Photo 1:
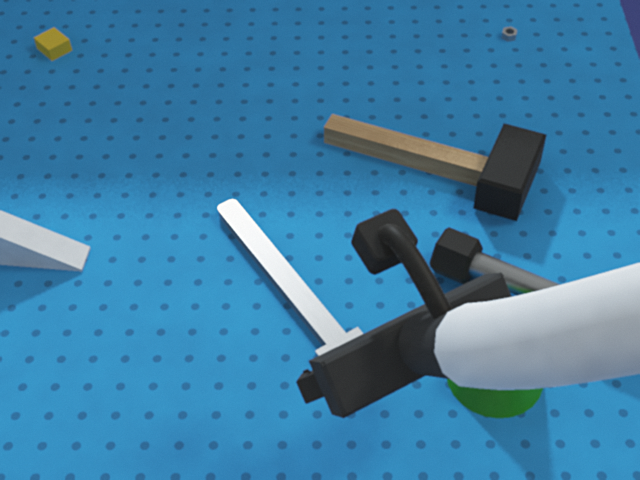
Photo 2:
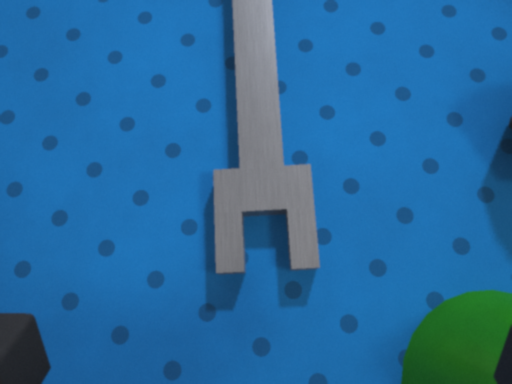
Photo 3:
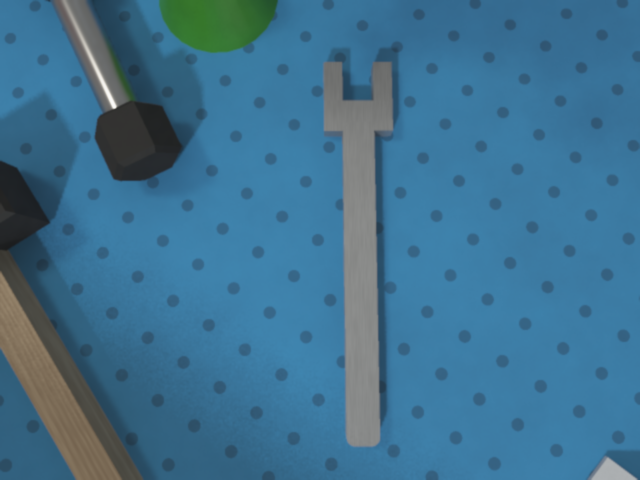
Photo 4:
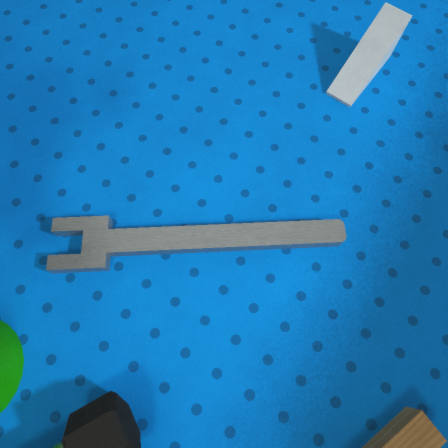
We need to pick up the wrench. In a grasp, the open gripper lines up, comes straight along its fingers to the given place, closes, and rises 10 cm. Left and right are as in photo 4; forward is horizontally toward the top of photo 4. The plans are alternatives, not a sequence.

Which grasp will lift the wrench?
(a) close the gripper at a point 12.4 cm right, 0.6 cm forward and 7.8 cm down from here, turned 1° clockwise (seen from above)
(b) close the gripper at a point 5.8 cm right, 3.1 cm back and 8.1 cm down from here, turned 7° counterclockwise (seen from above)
(a)

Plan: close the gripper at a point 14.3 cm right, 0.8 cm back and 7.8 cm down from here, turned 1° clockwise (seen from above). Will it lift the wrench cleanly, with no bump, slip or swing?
Yes

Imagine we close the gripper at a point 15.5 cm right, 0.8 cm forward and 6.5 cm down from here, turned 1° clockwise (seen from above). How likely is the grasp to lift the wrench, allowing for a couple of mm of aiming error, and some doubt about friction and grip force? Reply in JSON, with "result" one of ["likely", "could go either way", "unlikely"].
{"result": "unlikely"}

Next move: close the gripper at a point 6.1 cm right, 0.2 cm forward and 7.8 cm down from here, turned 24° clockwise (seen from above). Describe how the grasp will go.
It slips out of the fingers as they lift.

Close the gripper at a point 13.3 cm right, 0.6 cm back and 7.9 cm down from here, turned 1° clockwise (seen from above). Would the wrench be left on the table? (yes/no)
no

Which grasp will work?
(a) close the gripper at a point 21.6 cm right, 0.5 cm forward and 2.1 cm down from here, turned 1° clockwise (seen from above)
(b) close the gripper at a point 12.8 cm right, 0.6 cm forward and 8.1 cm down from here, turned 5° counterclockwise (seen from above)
(b)

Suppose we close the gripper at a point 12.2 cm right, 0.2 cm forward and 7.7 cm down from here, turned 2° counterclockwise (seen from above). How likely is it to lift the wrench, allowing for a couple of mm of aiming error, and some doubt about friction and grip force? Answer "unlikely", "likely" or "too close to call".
too close to call
